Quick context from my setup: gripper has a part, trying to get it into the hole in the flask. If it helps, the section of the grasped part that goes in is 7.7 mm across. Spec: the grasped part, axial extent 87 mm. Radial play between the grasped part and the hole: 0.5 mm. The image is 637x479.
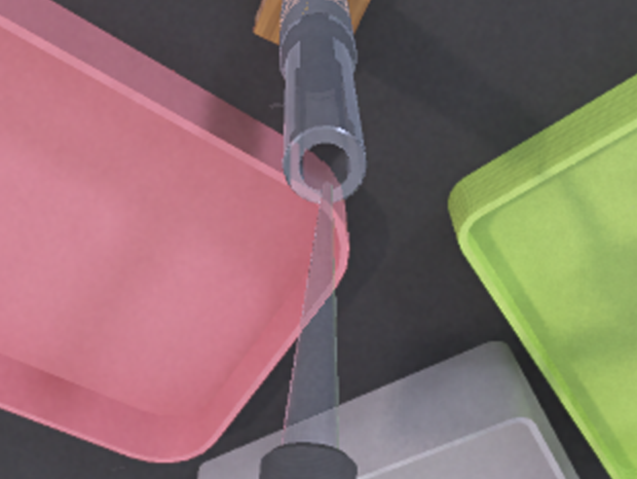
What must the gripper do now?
Tilt the part's tail end 6 degrees right and 19 degrees toward the camera, pivoting on its tip. Move the part 2.1 mm away from the camera. Then push it straight in.
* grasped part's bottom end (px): x=327, y=185
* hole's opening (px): x=324, y=167
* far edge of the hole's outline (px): x=326, y=190
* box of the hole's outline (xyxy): [299, 142, 350, 190]
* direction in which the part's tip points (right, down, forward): [0.07, -0.87, 0.48]
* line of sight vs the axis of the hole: 26 degrees
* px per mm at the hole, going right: 5.9
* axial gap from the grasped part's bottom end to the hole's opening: 10.6 mm
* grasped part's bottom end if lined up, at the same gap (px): x=326, y=197
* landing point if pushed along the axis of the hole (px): x=325, y=155
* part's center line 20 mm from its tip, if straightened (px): x=332, y=254
